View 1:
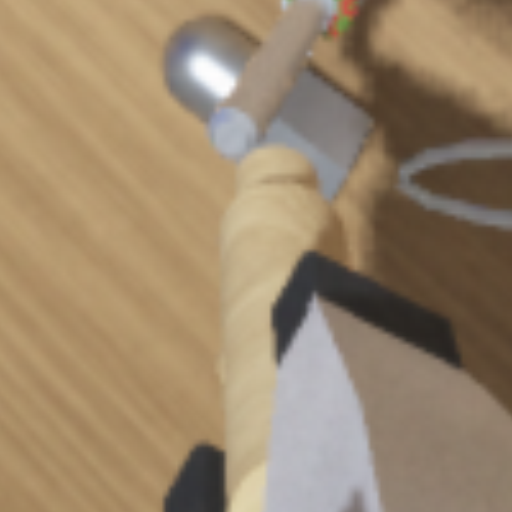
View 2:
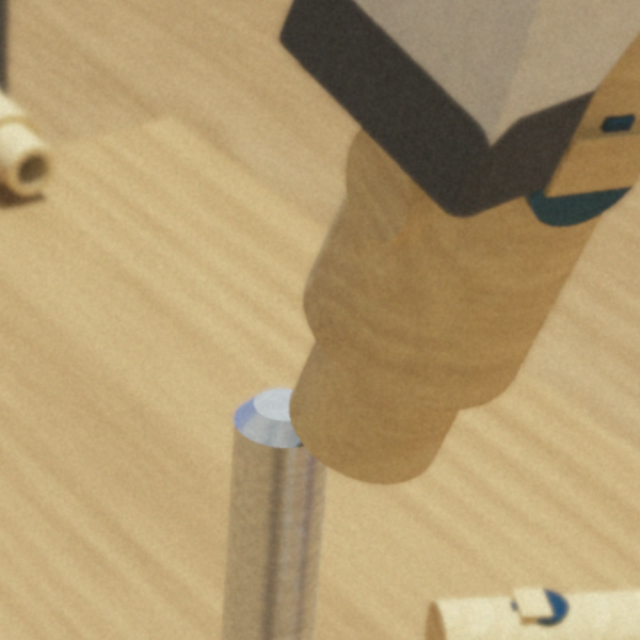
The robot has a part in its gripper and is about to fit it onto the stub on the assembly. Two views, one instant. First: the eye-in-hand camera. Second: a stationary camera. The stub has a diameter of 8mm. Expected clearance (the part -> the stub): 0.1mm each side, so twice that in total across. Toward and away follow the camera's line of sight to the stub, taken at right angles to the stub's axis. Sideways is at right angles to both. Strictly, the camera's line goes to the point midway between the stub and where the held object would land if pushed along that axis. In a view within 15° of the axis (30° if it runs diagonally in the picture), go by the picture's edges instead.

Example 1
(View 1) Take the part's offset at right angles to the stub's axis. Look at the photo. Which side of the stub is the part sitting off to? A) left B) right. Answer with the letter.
B
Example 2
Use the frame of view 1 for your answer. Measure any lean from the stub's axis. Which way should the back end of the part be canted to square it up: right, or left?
It should be canted left.
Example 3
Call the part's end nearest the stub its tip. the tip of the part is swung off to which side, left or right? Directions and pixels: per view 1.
left
